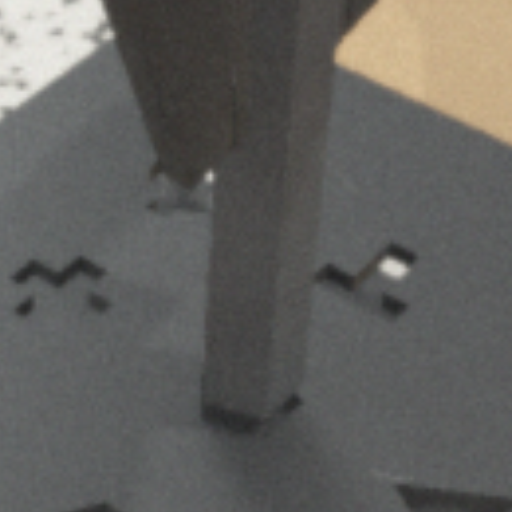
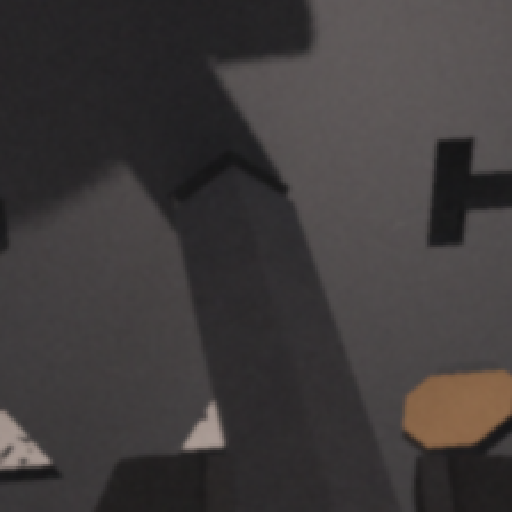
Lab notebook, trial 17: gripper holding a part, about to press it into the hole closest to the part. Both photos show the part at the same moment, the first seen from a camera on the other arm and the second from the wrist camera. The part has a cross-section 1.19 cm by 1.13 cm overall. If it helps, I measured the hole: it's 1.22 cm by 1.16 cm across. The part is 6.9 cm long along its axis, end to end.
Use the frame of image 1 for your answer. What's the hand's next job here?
It's lined up and straight, so slide it straight in.
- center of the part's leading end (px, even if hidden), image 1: [247, 384]
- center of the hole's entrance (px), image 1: [246, 398]
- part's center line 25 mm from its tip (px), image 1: [259, 218]
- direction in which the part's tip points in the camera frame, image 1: [0.00, 0.75, 0.66]
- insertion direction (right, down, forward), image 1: [0.01, 0.75, 0.66]
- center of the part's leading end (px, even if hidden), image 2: [232, 220]
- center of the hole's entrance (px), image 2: [229, 208]
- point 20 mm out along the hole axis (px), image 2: [258, 317]
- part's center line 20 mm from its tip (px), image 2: [263, 331]
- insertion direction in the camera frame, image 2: [-0.15, -0.66, 0.74]
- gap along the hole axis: 2.3 mm
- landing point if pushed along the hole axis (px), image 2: [228, 208]
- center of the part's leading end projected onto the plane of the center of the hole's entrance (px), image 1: [246, 398]
